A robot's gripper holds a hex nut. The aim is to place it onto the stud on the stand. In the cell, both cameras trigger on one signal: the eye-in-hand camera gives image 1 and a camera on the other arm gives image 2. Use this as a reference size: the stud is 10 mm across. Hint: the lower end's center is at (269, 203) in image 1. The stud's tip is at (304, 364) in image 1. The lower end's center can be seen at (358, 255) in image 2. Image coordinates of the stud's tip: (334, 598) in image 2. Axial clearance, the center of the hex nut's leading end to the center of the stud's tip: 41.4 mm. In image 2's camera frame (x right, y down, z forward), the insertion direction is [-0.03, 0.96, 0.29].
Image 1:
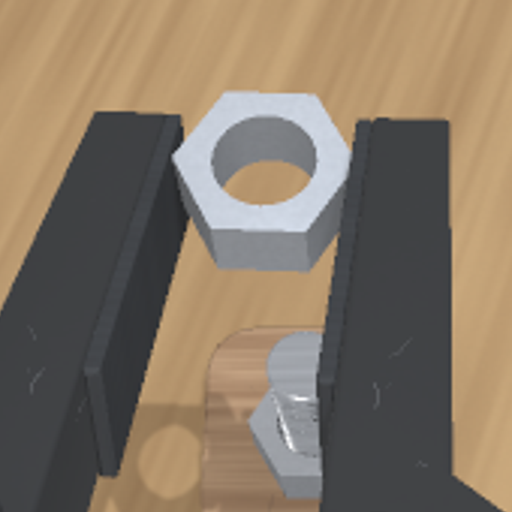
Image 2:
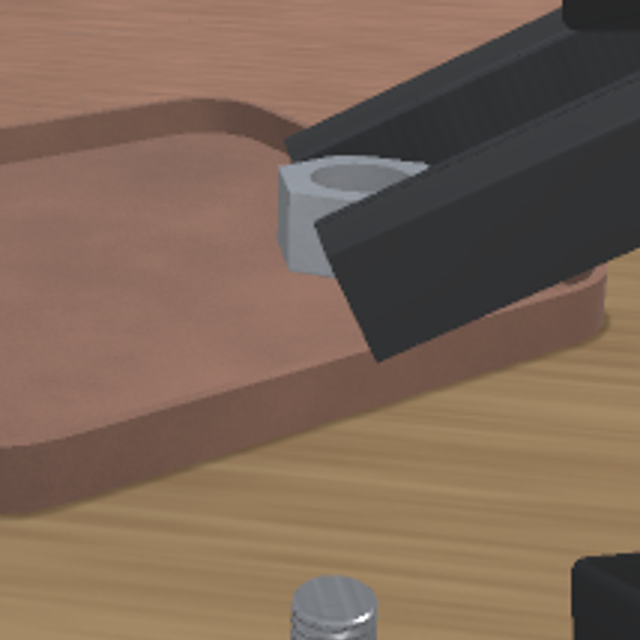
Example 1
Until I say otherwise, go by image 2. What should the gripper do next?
Swing the hex nut's top 2 deg closer to the camera, pivoting on its lower end. Move the hex nut 1.1 mm left. Then push it straight on.
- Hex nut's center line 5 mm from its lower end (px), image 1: (266, 178)
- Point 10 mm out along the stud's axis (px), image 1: (296, 328)
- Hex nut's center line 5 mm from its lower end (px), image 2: (359, 209)
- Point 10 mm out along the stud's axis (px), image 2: (337, 519)
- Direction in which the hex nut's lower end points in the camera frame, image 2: [-0.02, 0.97, 0.25]
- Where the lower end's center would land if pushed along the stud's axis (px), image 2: (344, 596)
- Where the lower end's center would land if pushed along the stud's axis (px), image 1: (304, 372)
